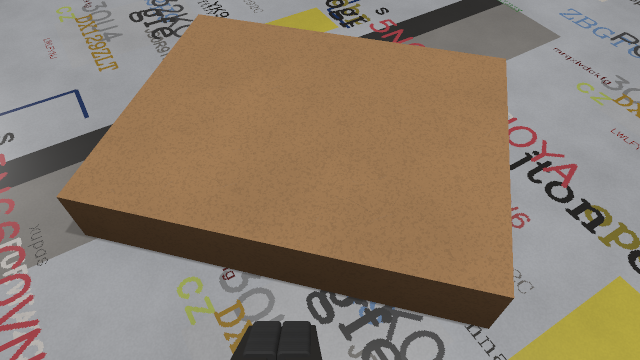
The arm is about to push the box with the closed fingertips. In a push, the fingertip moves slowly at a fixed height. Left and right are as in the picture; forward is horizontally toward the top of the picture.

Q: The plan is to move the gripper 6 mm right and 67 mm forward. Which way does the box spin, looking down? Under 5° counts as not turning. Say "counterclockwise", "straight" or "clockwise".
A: straight
